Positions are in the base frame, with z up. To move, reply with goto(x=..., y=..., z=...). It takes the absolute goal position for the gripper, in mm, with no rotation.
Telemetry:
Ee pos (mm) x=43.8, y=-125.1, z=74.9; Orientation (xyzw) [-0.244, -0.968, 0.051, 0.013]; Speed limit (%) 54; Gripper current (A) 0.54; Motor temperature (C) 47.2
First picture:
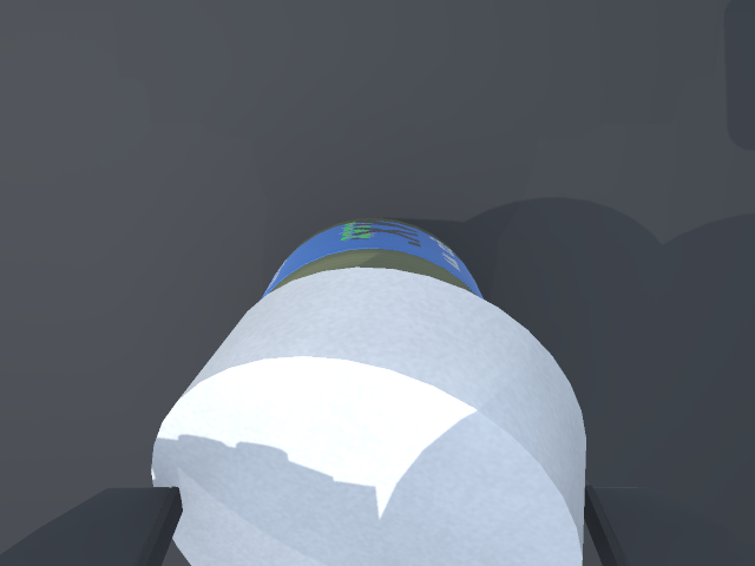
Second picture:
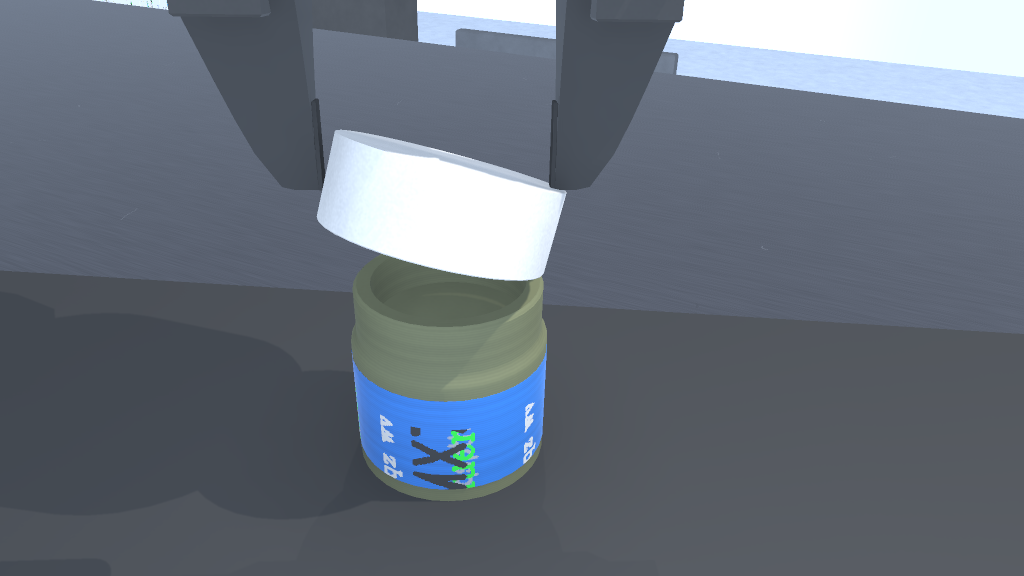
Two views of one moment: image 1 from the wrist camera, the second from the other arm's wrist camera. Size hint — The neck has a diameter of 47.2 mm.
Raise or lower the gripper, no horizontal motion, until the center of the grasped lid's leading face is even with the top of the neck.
goto(x=43.8, y=-125.1, z=62.8)
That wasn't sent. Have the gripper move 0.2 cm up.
goto(x=43.8, y=-125.1, z=76.9)
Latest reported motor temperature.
47.2 C
